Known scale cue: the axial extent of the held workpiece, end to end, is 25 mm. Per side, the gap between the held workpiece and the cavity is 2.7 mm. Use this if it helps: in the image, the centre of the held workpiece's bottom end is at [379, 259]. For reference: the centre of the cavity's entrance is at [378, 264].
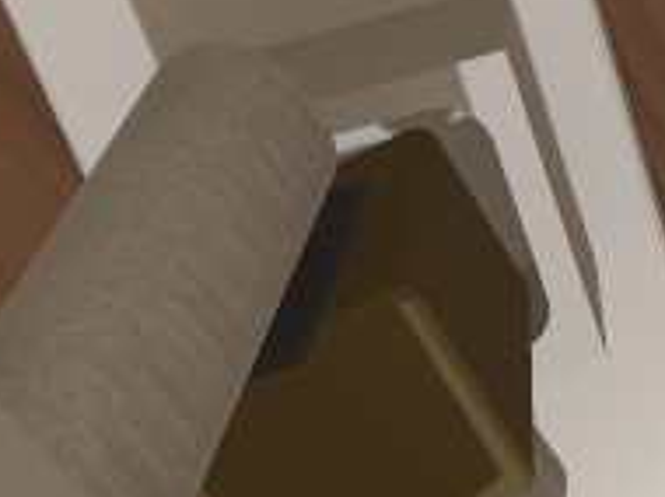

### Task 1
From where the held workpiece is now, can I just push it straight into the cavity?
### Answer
Not yet. Roll the held workpiece 11° clockwise, as seen from its rear end. Then slide it straight in.

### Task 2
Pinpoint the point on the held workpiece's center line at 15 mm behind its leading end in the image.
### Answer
[363, 365]

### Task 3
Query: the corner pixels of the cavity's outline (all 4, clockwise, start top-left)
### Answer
[176, 179], [478, 95], [562, 340], [284, 424]

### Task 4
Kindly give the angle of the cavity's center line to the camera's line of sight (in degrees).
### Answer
29

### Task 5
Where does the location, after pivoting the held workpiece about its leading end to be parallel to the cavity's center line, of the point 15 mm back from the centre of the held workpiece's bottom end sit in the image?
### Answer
[363, 365]

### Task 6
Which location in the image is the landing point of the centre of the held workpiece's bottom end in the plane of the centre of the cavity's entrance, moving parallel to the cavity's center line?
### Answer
[380, 249]

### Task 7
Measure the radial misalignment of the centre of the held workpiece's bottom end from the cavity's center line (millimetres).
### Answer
1
